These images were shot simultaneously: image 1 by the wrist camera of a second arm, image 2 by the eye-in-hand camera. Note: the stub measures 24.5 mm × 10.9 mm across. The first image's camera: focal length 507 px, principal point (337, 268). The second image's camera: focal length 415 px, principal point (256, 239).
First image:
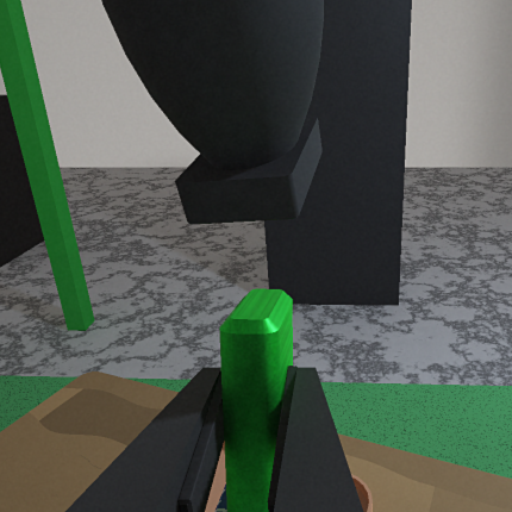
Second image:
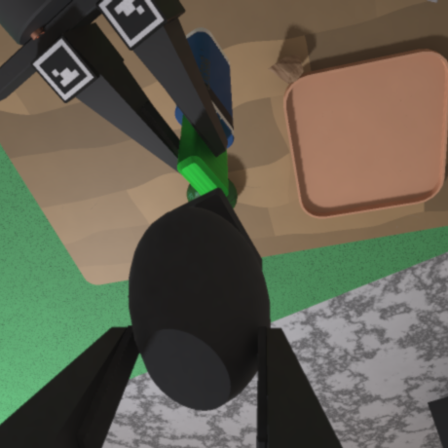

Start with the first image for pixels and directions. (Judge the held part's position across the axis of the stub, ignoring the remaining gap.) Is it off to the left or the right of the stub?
right
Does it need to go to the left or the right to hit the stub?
left
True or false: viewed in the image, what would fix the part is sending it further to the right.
False
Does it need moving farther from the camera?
No.
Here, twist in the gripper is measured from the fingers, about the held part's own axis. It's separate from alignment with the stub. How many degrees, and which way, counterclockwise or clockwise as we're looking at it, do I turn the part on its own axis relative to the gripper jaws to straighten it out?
27 degrees clockwise
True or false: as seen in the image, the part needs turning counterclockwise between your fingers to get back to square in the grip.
False
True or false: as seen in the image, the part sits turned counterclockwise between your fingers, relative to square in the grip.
True
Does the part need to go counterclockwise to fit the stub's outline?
Yes
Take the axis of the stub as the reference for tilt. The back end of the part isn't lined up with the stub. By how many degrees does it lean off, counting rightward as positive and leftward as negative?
-10°
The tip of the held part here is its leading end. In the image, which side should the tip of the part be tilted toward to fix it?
Left
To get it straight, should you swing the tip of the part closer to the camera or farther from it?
closer
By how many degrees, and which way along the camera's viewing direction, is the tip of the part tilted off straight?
18° away from the camera
